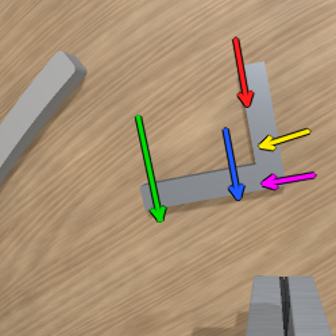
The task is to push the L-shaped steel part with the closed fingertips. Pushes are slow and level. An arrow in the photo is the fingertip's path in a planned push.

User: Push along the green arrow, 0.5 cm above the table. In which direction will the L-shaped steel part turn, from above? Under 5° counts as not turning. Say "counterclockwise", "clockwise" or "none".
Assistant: counterclockwise
